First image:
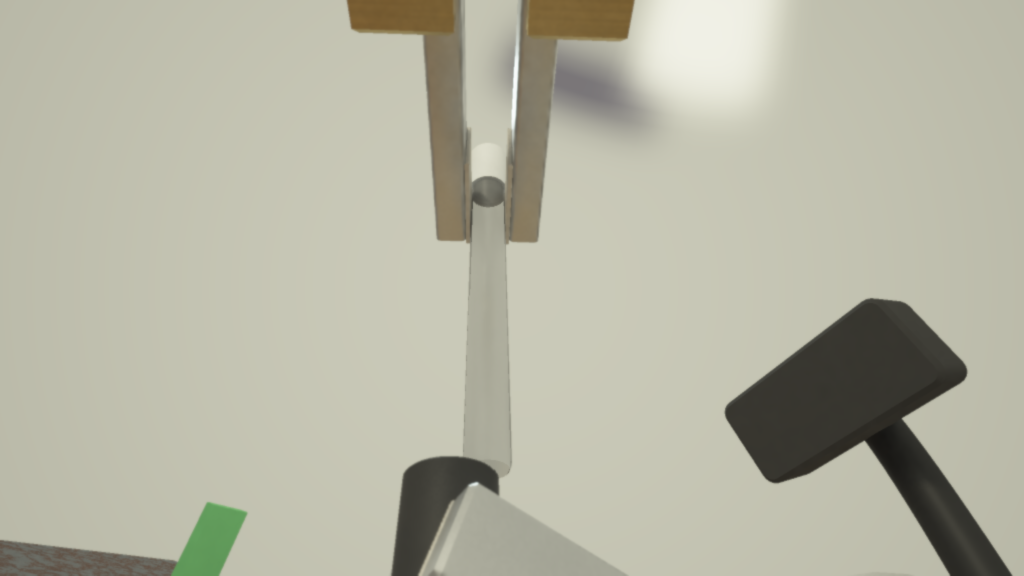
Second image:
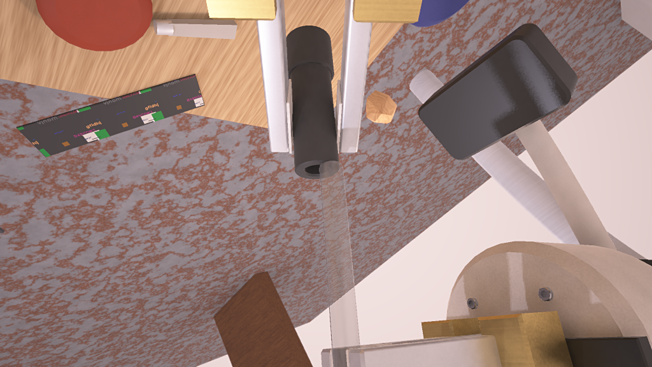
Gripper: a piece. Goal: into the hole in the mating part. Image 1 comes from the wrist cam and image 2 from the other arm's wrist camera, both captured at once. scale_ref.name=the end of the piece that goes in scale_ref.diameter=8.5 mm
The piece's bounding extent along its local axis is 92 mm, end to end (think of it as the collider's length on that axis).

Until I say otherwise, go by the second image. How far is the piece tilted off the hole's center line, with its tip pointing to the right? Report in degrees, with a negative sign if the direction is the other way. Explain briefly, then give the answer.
Tip at (331, 165)
50 mm back along its center line: (343, 314)
If it were straight, that would be at (344, 314)
The difference has a component of 0.7 px to the left
At about 3.28 px/mm, that's 0.7 / 3.28 = 0.2 mm
Its back end leans asin(0.2 / 50) = 0° that way
Answer: 0
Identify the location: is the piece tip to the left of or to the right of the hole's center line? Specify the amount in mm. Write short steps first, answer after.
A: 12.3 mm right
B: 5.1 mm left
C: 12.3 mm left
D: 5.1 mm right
Tip at (331, 165), hole at (317, 170)
Gap along the axis ≈ 0.2 mm
Pushed straight in, it lands at (330, 164)
Its miss has a component of 14.1 px to the right
Scale that way ≈ 2.78 px/mm
Offset = 14.1 / 2.78 = 5.1 mm
Answer: D
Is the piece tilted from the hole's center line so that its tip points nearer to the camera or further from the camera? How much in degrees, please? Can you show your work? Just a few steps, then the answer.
If it were straight, the piece would be seen about 66° from end-on
It's seen about 66° from end-on
Its back end leans 66 - 66 = 0°
Answer: 0°
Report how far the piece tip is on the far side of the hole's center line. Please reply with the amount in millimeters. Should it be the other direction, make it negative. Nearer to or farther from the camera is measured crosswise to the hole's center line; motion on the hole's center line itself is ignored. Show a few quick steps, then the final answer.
The second image: tip at (331, 165), hole at (317, 170)
The first image: tip at (487, 470), hole at (451, 477)
Let g be the gap along the axis, d the offset away from the second image's camera, and s the offset to the right in the second image
s ≈ 5.1 mm
In the second image it looks -1.6 mm out along the axis: 0.92 g + 0.4 d - 0.01 s = -1.6
In the first image it looks 6.0 mm across the axis (right is positive): -0.9 d + 0.43 s = 6.0
Solving: g = 0.2 mm, d = -4.2 mm
Answer: -4.2
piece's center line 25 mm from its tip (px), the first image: (487, 351)
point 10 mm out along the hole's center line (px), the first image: (454, 425)
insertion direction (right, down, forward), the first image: [0.02, 0.73, -0.69]
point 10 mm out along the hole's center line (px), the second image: (319, 196)
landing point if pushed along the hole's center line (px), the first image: (487, 471)
